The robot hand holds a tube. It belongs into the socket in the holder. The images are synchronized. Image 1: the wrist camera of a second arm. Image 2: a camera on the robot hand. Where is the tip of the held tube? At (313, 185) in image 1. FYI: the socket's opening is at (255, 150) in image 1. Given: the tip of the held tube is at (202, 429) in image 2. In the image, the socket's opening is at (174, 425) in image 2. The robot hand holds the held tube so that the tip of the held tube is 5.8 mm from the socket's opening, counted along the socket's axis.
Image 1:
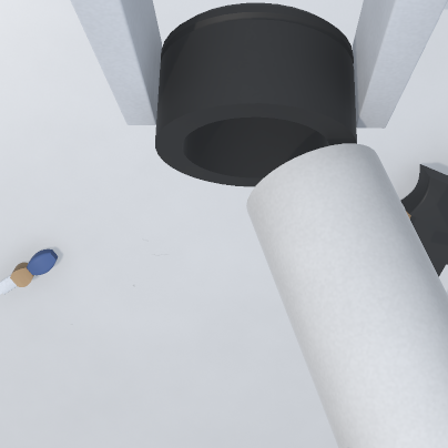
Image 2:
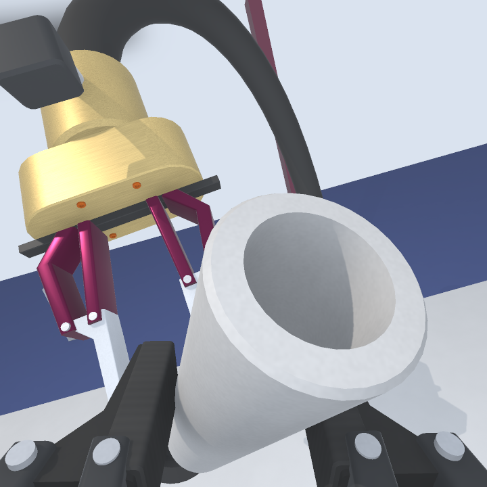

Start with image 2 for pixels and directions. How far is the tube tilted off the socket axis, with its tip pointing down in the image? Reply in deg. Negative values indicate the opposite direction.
14

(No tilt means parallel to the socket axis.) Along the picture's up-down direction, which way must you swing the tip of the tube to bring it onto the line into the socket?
Upward

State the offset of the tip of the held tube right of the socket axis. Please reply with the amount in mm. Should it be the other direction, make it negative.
14.0

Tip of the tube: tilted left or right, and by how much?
Left by 16°

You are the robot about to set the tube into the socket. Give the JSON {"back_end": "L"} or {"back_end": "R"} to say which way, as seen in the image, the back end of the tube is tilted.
{"back_end": "R"}

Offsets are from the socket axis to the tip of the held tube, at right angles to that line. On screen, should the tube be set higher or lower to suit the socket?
higher

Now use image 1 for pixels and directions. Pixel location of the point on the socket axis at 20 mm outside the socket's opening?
(254, 238)

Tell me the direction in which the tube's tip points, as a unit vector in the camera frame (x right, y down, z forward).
[-0.32, -0.83, 0.46]

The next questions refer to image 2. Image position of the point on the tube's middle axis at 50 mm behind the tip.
(221, 404)

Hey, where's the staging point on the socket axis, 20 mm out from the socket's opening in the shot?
(162, 431)

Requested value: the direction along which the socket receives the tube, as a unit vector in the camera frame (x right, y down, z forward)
[0.06, 0.41, 0.91]

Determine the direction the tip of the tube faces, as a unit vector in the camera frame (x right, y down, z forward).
[-0.22, 0.61, 0.76]

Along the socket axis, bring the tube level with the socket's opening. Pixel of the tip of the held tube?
(204, 428)

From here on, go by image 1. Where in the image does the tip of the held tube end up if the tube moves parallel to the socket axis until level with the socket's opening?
(312, 161)

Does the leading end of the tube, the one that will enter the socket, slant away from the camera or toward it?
away

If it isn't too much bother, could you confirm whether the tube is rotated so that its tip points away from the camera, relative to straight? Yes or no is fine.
Yes
